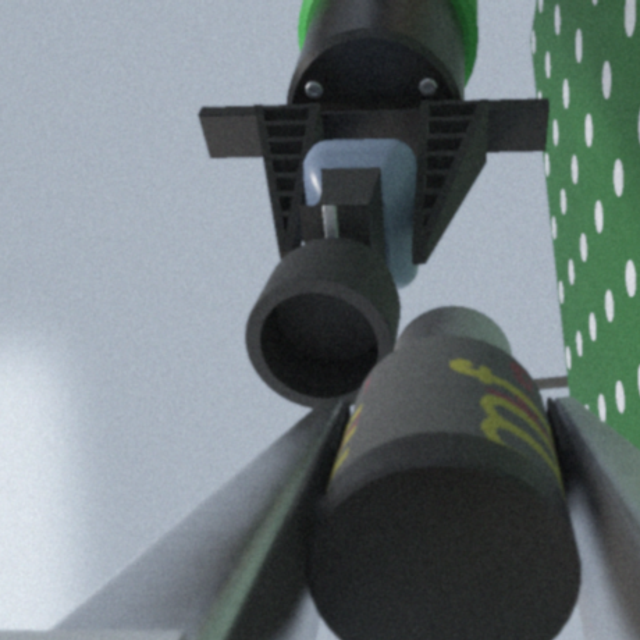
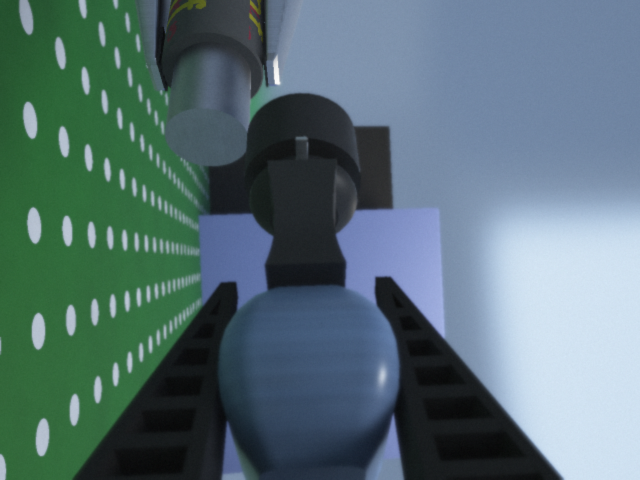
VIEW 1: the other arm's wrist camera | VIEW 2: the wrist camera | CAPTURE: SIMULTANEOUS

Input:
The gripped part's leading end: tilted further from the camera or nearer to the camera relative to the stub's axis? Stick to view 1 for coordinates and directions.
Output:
Further

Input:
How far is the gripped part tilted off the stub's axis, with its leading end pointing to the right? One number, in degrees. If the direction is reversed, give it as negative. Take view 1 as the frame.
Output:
2

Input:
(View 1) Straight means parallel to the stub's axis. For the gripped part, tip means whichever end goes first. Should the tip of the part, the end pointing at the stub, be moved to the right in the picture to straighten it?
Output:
No

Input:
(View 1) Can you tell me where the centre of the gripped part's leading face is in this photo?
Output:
(319, 347)

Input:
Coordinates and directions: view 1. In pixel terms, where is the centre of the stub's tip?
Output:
(452, 363)

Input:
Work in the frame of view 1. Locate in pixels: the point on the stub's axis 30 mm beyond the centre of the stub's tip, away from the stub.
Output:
(454, 315)

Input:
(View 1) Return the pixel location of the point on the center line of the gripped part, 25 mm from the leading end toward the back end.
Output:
(337, 294)

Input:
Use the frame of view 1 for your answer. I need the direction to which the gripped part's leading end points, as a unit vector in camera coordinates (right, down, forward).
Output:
[-0.06, 0.56, -0.83]

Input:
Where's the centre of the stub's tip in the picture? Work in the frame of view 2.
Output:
(207, 138)

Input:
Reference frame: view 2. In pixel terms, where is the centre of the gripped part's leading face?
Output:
(301, 138)

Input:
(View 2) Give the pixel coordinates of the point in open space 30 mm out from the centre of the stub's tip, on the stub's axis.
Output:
(199, 228)

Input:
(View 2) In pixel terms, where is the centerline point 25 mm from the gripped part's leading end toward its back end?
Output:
(303, 203)

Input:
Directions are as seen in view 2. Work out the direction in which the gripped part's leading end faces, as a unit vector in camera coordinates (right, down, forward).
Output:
[-0.05, -0.76, 0.65]

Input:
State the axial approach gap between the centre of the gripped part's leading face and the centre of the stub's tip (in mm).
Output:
3

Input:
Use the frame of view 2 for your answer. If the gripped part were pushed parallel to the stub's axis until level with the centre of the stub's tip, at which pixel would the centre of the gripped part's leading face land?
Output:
(301, 130)

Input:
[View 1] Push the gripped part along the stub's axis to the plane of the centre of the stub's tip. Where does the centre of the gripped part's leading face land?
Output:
(316, 353)

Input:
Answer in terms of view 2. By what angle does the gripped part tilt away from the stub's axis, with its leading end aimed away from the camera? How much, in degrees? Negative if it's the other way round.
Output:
8

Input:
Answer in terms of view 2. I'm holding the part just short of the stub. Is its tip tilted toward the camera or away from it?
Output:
Away from the camera.
